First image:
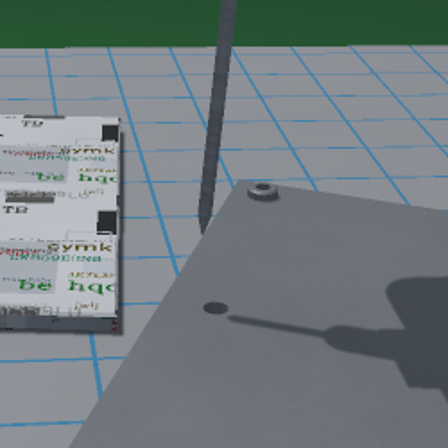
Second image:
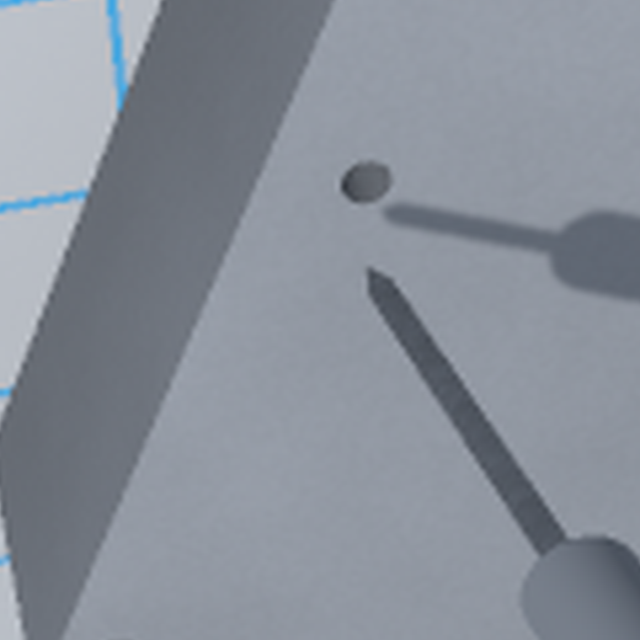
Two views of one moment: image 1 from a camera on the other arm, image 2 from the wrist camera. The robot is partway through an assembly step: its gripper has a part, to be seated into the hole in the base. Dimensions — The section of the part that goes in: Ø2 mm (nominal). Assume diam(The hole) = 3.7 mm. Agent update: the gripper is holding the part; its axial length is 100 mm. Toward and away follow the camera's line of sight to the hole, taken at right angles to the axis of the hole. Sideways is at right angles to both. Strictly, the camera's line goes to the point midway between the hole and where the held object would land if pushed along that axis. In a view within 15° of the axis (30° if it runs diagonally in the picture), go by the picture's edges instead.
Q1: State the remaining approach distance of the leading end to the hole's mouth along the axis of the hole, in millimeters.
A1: 11.4 mm

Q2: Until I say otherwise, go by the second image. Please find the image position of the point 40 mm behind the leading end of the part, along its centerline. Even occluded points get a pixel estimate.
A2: [587, 597]

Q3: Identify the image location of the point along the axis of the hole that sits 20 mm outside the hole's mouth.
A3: [438, 341]

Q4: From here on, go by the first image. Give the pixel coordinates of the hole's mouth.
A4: [215, 308]

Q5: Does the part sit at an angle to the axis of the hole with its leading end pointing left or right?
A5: Left

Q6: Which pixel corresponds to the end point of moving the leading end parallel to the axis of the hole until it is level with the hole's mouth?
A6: [197, 306]

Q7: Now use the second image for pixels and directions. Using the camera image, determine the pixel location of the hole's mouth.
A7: [366, 182]

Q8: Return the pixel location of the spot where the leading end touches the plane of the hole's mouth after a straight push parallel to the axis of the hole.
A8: [330, 182]

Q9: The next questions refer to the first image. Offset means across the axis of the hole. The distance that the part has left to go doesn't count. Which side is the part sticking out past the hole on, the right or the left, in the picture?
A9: left

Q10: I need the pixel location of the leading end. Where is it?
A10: [202, 234]

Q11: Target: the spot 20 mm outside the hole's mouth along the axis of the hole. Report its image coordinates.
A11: [226, 178]

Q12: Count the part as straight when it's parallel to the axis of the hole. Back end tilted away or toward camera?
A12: away

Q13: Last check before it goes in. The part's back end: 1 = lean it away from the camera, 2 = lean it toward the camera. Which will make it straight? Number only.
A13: 2

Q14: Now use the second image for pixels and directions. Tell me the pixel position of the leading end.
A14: [368, 269]
